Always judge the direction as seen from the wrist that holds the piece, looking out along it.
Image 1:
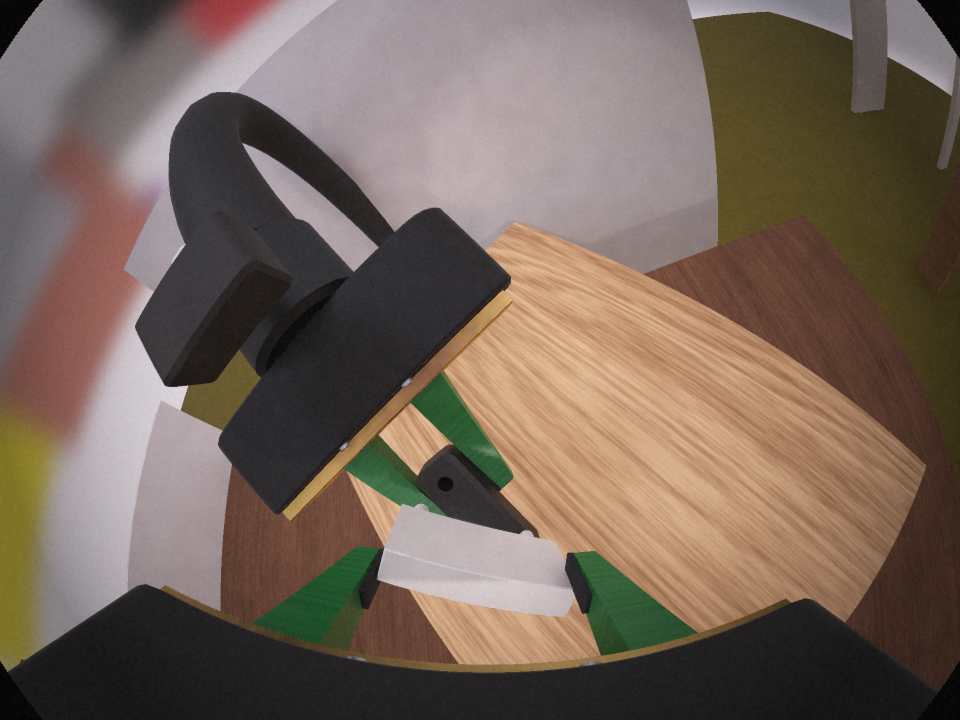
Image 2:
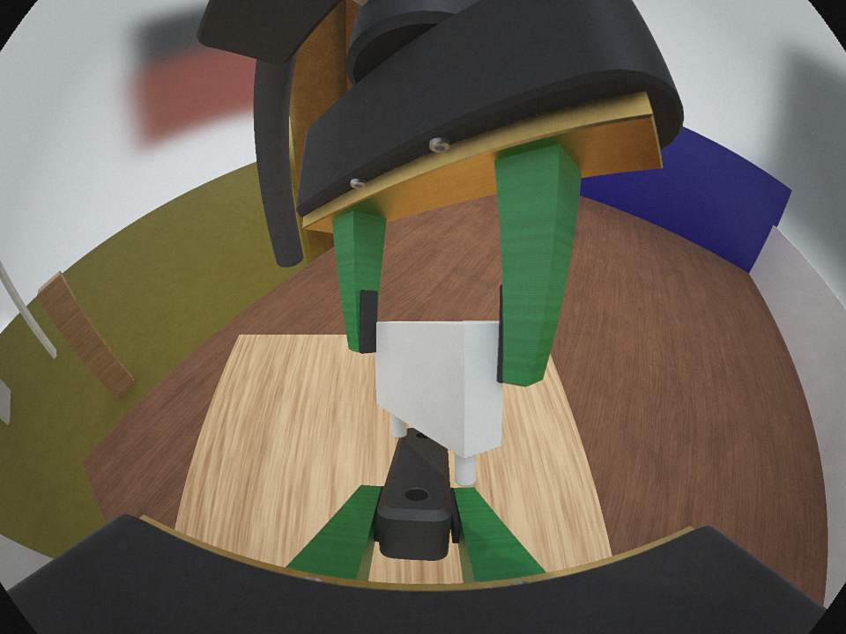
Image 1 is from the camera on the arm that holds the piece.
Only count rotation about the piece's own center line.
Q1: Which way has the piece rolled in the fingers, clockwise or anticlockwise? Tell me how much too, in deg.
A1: clockwise, 16°

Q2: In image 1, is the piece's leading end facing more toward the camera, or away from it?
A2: away
